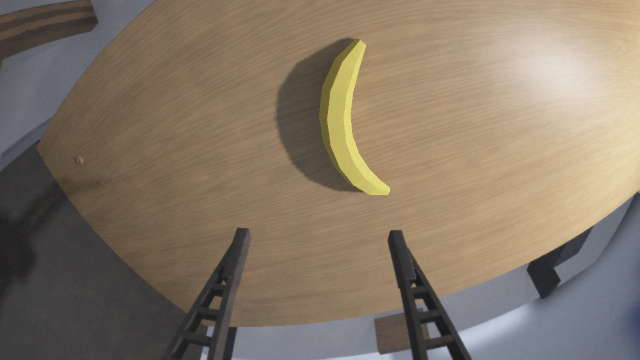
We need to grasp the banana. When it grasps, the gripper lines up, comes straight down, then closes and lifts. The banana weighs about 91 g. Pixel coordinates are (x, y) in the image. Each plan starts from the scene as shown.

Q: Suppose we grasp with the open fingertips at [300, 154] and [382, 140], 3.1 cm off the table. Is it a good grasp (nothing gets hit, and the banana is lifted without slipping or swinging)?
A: No

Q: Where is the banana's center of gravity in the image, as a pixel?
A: [347, 135]

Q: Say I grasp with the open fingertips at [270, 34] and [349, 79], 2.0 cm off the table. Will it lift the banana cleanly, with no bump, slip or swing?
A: No.
